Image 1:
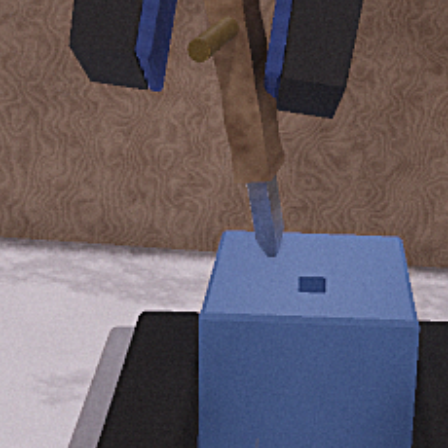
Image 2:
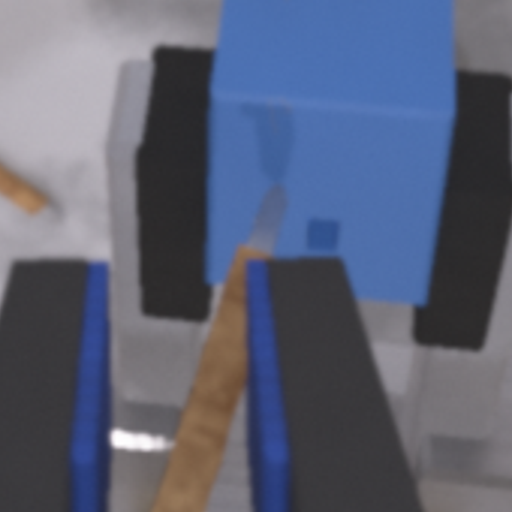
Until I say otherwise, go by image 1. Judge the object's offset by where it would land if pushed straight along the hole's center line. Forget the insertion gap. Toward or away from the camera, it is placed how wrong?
Too far away from the camera

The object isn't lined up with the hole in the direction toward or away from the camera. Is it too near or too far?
Too far

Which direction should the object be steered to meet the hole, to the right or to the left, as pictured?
It should be steered to the right.

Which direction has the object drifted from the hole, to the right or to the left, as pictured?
It has drifted to the left.

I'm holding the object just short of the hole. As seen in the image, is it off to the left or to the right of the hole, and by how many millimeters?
To the left, 4.1 mm

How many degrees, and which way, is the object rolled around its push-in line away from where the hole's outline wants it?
12° clockwise.

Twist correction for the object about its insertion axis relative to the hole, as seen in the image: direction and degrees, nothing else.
counterclockwise 12°

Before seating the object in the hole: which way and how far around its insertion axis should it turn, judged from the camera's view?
counterclockwise 12°

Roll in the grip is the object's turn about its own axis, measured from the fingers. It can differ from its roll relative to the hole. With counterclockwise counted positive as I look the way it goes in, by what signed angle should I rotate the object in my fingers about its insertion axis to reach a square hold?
12°

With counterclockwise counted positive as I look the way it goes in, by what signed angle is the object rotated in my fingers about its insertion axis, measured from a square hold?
-12°

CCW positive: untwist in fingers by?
+12°

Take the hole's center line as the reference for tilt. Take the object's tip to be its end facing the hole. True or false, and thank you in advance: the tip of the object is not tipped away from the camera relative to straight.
False

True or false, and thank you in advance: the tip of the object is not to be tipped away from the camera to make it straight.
True

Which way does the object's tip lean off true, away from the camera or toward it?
Away

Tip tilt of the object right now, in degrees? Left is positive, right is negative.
-10°

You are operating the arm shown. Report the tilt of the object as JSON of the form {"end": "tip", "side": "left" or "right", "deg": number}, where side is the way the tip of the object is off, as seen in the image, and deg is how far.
{"end": "tip", "side": "right", "deg": 10}
